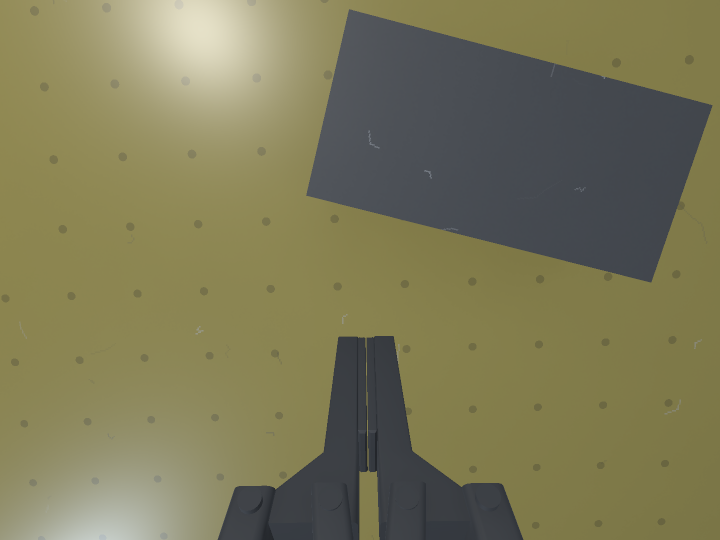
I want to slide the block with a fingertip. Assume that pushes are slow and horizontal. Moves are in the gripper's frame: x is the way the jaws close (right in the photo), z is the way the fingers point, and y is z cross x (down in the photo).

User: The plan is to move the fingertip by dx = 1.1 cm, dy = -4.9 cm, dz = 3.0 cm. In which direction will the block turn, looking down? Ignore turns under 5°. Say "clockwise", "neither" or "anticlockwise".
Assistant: clockwise

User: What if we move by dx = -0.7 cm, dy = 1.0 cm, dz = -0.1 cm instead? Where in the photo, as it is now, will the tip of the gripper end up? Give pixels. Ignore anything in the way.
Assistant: [341, 384]

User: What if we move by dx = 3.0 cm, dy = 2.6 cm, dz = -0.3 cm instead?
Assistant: [466, 421]

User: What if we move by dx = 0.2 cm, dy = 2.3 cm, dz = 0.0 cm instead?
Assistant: [374, 407]
